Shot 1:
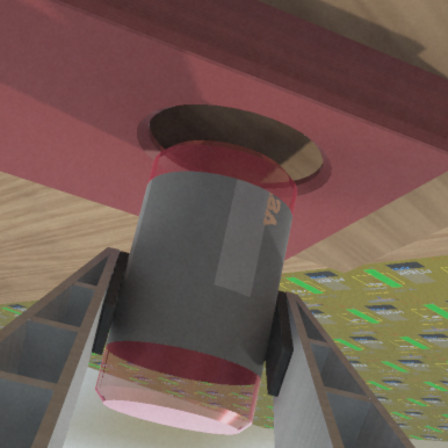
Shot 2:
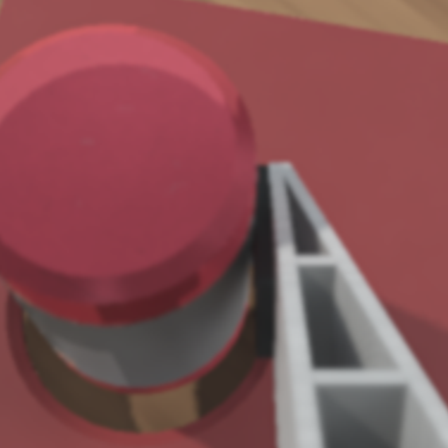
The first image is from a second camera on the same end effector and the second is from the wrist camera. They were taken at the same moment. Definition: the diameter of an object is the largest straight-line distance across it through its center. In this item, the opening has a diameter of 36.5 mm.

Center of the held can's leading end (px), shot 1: [227, 170]
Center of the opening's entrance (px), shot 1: [233, 155]
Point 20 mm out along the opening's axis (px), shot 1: [212, 246]
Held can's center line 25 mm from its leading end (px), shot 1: [201, 286]
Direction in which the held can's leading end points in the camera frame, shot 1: [0.20, -0.93, 0.32]
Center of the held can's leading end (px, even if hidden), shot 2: [145, 293]
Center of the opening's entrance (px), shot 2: [143, 305]
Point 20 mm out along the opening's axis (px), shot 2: [130, 264]
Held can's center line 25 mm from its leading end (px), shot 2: [128, 236]
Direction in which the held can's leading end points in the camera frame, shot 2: [0.00, 0.37, 0.93]
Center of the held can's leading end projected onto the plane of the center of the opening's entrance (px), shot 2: [147, 299]
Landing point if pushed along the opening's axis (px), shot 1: [230, 156]
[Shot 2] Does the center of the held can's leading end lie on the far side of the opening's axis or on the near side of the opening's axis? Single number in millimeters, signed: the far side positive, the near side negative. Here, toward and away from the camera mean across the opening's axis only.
0.7
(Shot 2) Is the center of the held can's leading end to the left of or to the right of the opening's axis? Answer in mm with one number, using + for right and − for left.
0.8
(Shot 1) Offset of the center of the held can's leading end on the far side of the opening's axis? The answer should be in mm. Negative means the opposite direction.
0.8
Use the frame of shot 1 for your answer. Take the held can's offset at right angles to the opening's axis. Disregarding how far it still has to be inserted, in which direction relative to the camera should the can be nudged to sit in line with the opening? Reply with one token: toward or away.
toward
